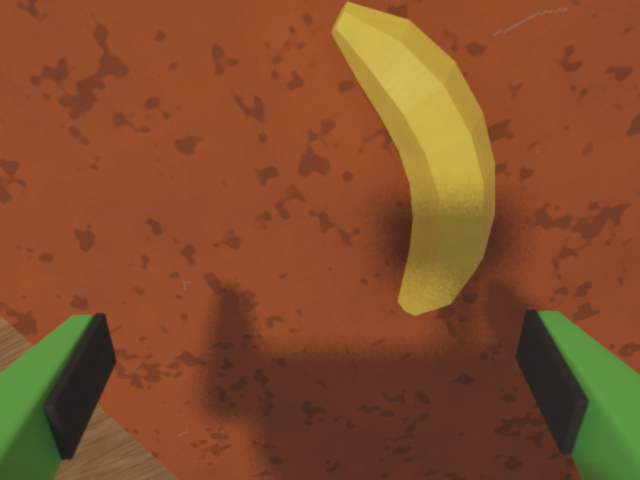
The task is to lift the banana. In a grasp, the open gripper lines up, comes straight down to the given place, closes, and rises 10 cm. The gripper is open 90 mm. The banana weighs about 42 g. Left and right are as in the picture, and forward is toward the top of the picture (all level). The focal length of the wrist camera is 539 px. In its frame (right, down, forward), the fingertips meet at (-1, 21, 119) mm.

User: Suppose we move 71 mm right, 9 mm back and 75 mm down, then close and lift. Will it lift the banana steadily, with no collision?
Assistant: Yes
